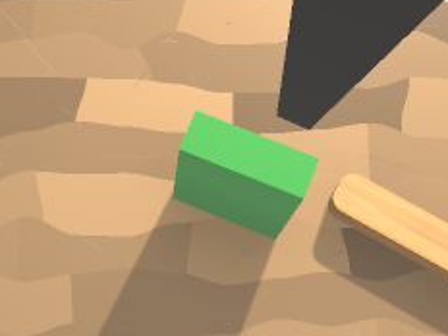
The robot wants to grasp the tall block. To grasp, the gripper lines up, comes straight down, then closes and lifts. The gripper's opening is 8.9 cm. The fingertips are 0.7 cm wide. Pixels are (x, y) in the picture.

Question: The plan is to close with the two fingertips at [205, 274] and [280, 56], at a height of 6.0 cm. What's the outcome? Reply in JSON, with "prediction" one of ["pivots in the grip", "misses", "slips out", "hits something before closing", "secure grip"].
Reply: {"prediction": "secure grip"}
